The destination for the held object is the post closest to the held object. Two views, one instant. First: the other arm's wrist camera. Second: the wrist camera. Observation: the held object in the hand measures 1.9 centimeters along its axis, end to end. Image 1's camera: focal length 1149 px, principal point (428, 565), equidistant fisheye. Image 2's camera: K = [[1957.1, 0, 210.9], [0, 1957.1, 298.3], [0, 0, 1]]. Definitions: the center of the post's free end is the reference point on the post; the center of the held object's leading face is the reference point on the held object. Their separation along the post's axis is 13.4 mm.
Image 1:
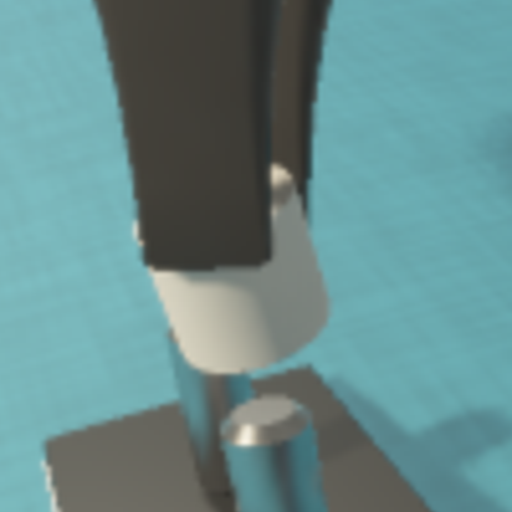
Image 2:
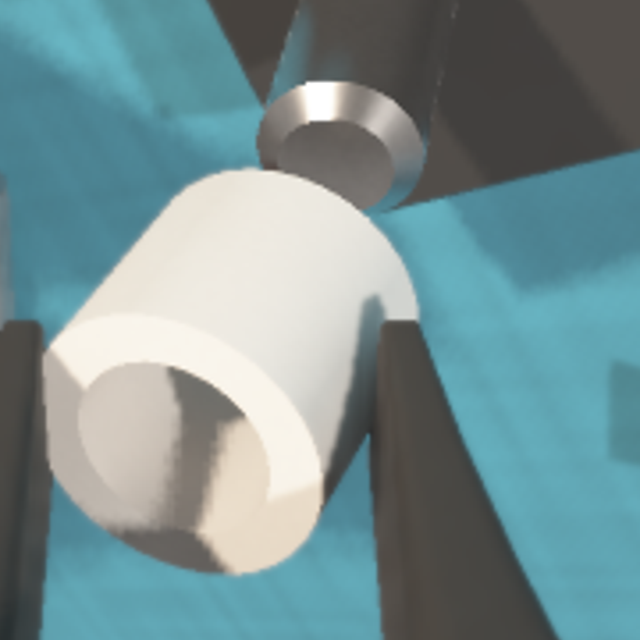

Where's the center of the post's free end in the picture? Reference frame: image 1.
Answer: (263, 411)
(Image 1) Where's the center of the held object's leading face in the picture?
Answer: (256, 326)
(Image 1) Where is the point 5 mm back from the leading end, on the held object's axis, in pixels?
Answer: (245, 295)
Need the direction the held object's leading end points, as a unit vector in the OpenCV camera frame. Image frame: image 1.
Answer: [0.19, 0.67, 0.72]
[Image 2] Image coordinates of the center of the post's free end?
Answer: (335, 166)
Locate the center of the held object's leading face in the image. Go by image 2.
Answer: (282, 293)
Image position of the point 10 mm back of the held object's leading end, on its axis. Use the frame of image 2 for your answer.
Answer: (227, 372)
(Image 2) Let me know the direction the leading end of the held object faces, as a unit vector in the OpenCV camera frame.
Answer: [0.40, -0.53, 0.74]
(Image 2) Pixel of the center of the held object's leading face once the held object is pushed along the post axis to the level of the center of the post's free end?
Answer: (313, 181)
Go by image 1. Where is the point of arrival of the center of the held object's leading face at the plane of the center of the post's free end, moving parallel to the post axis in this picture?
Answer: (272, 415)
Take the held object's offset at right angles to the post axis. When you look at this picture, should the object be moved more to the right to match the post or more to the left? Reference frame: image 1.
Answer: left
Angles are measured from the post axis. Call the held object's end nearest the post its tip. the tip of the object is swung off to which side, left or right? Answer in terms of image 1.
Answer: right
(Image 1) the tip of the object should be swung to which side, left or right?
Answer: left
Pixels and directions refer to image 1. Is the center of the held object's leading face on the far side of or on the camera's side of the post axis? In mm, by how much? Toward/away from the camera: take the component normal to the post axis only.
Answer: 2.0 mm to the camera's side
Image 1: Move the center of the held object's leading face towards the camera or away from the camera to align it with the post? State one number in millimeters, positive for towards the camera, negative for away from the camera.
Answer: -2.0
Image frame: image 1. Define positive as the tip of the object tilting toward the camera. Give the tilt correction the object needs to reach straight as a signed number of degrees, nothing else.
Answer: 11
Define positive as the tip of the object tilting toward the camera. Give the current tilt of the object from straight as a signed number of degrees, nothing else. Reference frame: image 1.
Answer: -11
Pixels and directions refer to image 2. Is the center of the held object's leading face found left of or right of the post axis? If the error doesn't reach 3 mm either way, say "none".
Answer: none
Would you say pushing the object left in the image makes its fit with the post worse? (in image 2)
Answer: Yes
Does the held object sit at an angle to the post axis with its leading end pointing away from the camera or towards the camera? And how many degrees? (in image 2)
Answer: 3° away
